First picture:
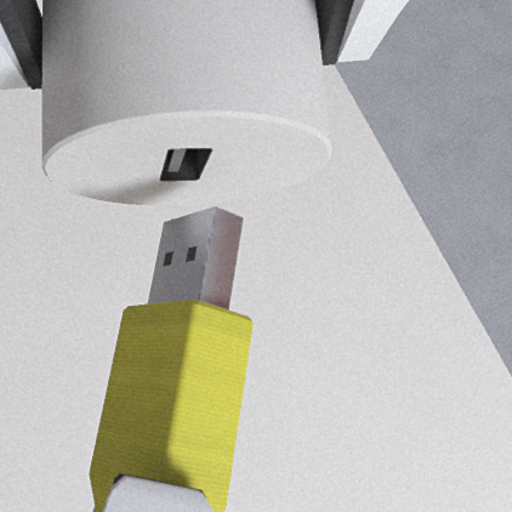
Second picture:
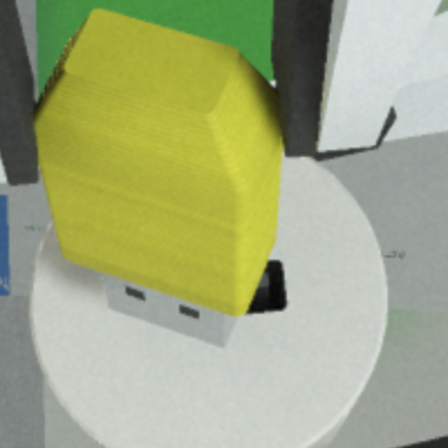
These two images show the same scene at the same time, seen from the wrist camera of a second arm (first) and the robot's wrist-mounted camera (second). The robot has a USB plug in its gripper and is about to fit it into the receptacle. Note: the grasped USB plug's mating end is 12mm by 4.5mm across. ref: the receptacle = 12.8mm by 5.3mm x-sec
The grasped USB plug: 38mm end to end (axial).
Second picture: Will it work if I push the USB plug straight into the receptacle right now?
Not yet. Tilt the USB plug's back end 14° down in the image, pivoting on its tip. Turn it 27° counterclockwise, as seen from its back end. Move the USB plug 4.3 mm right and 2.9 mm up in the image. Then slide it straight in.
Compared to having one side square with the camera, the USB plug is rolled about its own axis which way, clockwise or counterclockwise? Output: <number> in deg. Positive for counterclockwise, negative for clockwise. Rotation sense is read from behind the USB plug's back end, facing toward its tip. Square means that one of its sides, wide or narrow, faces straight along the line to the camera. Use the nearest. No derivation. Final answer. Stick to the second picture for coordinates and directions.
-27
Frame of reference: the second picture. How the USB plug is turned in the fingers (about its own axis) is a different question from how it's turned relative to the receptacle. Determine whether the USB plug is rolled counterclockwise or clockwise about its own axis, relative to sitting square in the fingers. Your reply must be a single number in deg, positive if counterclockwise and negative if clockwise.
-27
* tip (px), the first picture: (202, 218)
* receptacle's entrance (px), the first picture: (184, 165)
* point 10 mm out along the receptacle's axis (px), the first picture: (188, 245)
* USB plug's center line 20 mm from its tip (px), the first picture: (173, 378)
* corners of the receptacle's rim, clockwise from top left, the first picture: (168, 148), (214, 147), (198, 180), (158, 181)
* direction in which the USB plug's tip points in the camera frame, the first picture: [0.19, -0.93, 0.32]
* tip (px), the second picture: (174, 309)
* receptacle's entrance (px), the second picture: (220, 291)
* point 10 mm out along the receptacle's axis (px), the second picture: (218, 267)
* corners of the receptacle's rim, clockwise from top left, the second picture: (154, 272), (282, 258), (288, 310), (159, 324)
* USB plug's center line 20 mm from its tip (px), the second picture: (164, 200)
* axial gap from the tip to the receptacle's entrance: 5.6 mm
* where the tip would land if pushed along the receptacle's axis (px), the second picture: (177, 320)
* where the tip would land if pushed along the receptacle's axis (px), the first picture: (199, 176)
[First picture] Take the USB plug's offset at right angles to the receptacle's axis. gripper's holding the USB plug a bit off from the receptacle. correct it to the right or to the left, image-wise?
to the left
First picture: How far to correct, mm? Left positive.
1.8 mm
